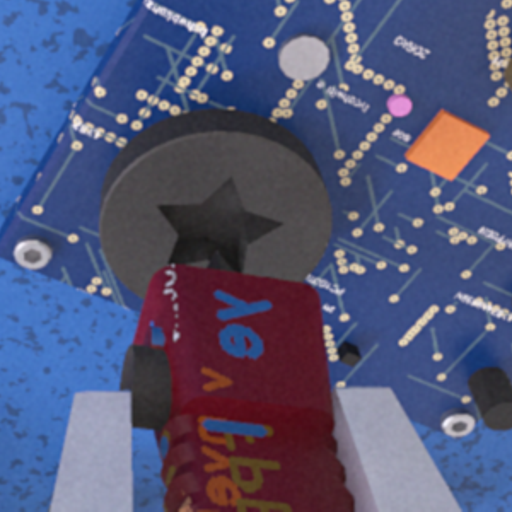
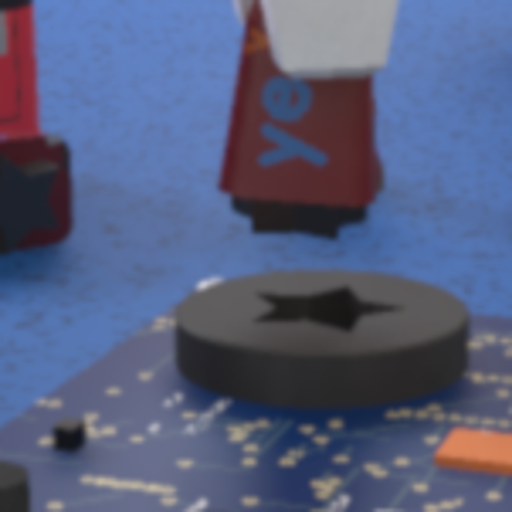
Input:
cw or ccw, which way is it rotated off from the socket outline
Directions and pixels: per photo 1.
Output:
ccw
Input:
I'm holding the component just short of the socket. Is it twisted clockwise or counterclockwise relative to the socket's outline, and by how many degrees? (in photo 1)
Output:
Counterclockwise, 16 degrees.
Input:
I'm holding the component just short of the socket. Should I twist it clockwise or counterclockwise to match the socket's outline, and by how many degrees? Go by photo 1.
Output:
Clockwise, 16 degrees.
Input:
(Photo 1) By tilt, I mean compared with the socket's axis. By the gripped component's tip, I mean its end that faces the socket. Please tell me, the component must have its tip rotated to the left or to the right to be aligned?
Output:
To the right.
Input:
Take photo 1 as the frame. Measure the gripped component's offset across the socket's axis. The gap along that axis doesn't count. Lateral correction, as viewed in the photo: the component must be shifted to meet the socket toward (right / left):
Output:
Right
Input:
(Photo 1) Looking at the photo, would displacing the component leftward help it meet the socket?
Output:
No
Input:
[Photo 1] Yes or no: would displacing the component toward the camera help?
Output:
Yes
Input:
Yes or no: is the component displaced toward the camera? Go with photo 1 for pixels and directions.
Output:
No
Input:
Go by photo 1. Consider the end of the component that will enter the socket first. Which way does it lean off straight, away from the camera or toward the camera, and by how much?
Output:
Away from the camera, 3°
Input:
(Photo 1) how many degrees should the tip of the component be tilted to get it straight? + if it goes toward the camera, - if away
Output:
+3°
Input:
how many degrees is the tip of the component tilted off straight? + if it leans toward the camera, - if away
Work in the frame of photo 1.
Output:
-3°
